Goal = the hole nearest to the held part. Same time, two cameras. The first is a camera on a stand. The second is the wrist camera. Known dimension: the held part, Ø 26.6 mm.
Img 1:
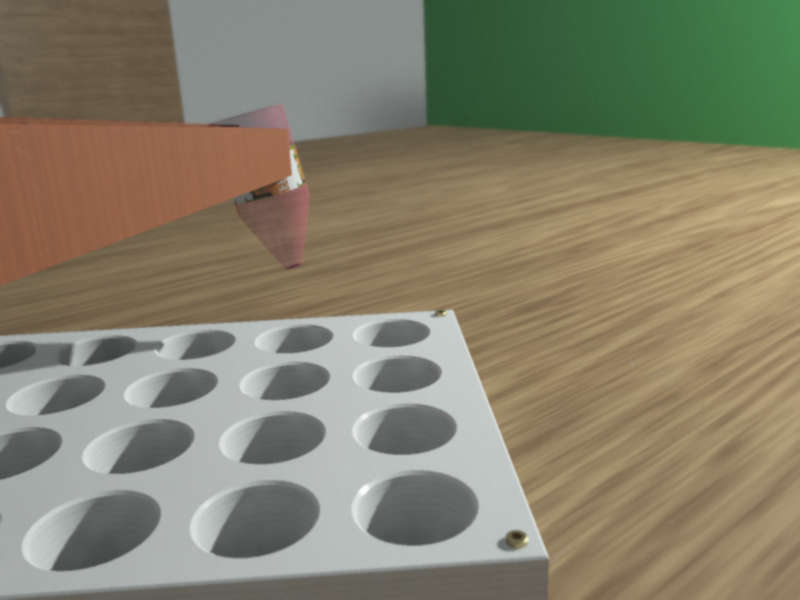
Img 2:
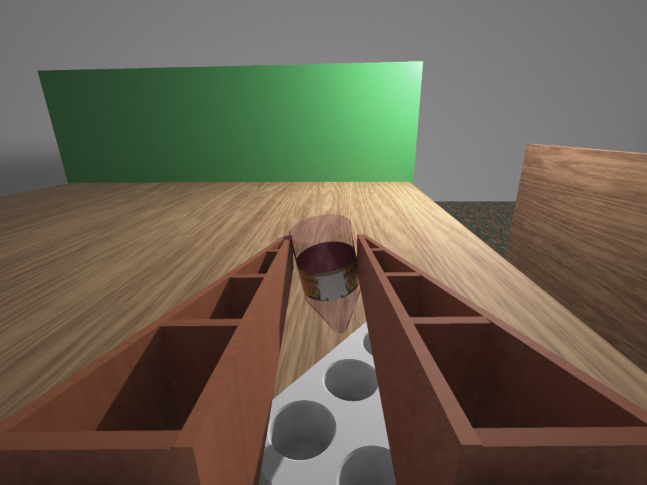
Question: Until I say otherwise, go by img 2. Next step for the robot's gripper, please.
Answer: Swing the held part's tail end 9° to the right and 9° further from the camera, pivoting on its tip. Shift the held part 0.0056 m to the right and 0.0055 m nearer to the camera. Then guide it straight in.
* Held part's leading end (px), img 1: [293, 266]
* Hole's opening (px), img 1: [294, 338]
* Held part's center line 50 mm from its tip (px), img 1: [251, 133]
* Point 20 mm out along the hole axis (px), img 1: [289, 287]
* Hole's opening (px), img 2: [351, 378]
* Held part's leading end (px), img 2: [340, 328]
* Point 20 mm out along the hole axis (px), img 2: [351, 345]
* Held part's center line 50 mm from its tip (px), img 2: [322, 241]
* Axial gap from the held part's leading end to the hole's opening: 0.0256 m
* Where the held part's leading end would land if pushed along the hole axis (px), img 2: [340, 370]
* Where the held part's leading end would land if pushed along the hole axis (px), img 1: [299, 330]

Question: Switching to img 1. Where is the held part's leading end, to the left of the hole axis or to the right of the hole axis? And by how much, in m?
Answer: Right, 0.0021 m

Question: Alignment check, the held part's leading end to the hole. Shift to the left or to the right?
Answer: Left
